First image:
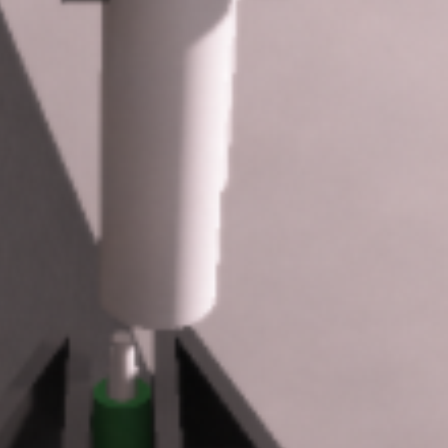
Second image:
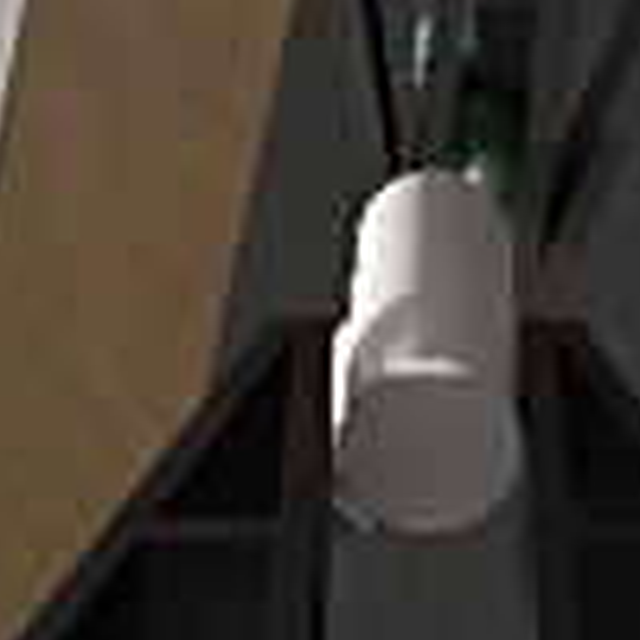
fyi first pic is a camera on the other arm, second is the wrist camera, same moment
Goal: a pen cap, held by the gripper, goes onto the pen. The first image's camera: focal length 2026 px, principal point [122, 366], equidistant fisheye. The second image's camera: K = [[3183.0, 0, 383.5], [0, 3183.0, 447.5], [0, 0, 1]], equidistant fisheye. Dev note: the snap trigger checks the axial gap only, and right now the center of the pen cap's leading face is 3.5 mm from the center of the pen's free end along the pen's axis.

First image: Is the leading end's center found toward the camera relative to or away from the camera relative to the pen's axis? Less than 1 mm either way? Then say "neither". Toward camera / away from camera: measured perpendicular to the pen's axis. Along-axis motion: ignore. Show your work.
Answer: The first image: leading end at [156, 295], pen at [122, 337]
The second image: leading end at [435, 240], pen at [481, 205]
Let g be the gap along the axis, d the offset away from the first image's camera, and s the offset to the right in the first image
s ≈ 3.2 mm
In the first image it looks 4.0 mm out along the axis: 0.84 g + 0.55 d - 0.01 s = 4.0
In the second image it looks 2.6 mm out along the axis: 0.37 g + 0.92 d - 0.15 s = 2.6
Solving: g = 3.5 mm, d = 1.9 mm
So: away
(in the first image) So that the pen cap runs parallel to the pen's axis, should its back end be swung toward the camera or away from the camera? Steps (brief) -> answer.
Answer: Leading end at [156, 295]
30 mm back along its center line: [165, 22]
If it were straight, that would be at [159, 4]
The difference has a component of 15.4 px toward the camera
At about 4.71 px/mm, that's 15.4 / 4.71 = 3.3 mm
Its back end leans asin(3.3 / 30) = 6° that way, so its leading end points away from the camera
So: away
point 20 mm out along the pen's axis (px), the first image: [122, 150]
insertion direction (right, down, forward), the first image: [0.00, 0.83, 0.56]
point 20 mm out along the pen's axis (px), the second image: [484, 311]
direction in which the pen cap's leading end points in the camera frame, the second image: [0.02, -0.34, 0.94]
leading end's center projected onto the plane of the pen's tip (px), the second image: [435, 223]
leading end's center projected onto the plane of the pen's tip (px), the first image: [156, 326]
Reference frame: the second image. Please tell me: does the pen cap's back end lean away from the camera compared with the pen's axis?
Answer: no
